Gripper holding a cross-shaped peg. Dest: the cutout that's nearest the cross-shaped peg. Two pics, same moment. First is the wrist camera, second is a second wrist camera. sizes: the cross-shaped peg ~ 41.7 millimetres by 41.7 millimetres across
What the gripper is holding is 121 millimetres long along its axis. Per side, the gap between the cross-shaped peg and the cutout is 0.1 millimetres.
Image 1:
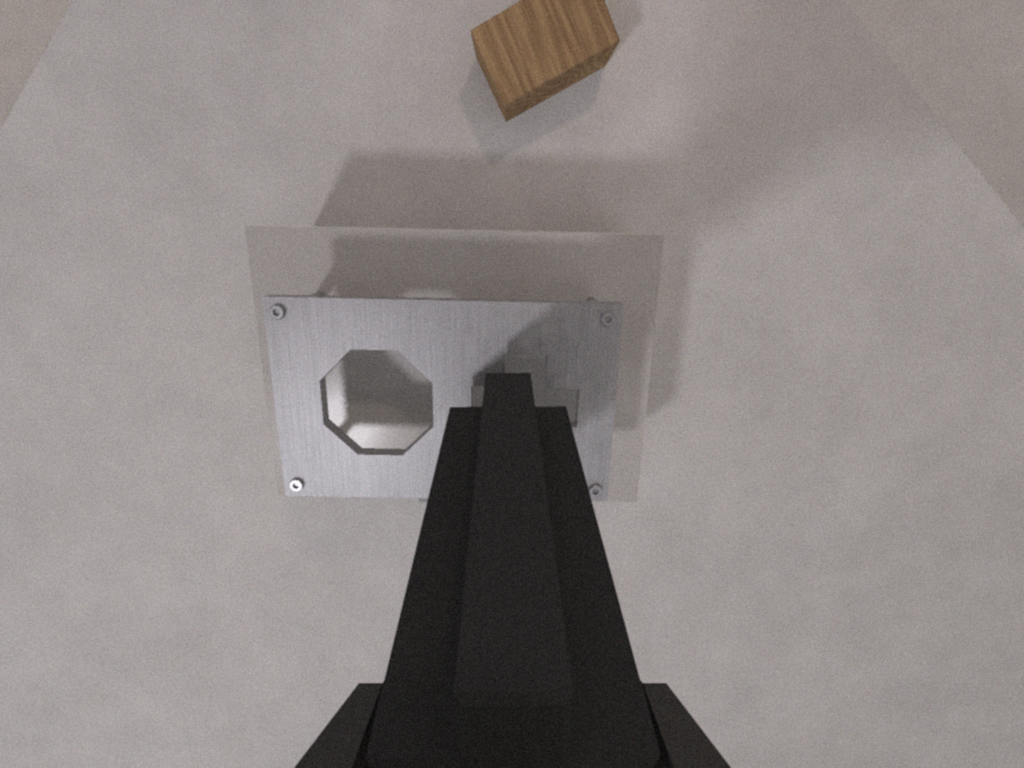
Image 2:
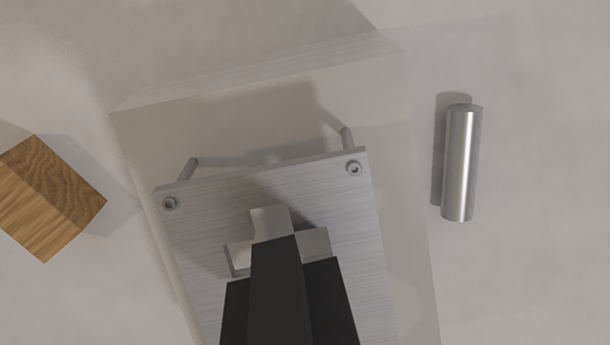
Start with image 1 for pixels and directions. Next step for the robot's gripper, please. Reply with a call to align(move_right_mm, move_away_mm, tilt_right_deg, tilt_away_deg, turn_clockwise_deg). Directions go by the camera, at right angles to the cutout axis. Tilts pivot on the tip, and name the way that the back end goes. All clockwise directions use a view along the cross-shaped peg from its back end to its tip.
align(6.4, -2.0, -1, -5, 1)
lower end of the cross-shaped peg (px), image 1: (508, 424)
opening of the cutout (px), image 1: (524, 407)
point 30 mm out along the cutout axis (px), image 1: (526, 437)
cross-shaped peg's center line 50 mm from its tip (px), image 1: (509, 506)
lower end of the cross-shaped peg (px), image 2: (286, 284)
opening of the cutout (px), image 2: (278, 253)
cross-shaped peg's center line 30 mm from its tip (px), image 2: (290, 337)
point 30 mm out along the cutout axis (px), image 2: (274, 300)
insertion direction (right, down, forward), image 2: [0.00, -0.38, 0.92]
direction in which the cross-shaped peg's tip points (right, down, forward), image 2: [-0.08, -0.35, 0.93]
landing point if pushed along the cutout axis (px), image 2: (287, 265)
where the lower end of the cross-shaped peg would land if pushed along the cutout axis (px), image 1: (508, 412)
